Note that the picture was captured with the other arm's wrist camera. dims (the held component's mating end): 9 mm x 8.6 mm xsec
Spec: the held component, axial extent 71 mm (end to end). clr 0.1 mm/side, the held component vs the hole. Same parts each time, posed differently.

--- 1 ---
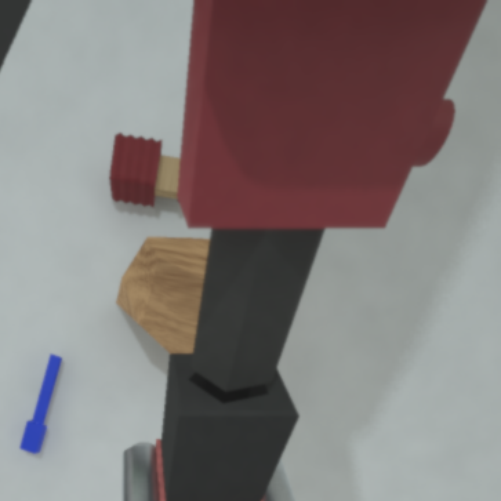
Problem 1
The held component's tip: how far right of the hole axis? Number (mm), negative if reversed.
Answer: 0.0
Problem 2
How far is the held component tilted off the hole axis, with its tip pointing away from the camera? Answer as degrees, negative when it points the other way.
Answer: 0
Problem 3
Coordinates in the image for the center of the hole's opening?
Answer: [229, 379]
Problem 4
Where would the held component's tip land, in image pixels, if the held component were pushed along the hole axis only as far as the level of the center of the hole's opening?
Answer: [229, 379]

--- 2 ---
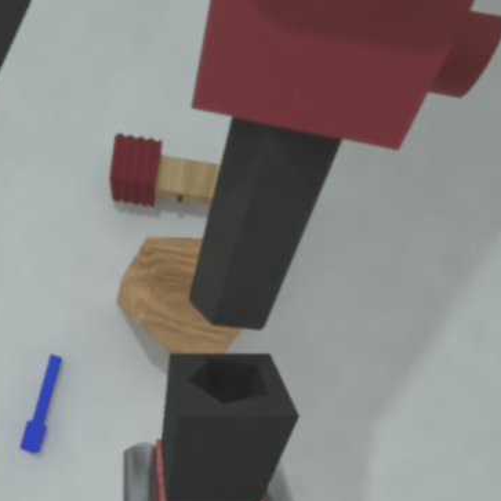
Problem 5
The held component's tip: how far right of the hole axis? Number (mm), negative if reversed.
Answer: -1.7
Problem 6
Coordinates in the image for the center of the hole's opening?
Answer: [229, 379]
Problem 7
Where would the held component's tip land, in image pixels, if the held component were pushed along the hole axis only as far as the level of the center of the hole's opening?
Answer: [218, 363]
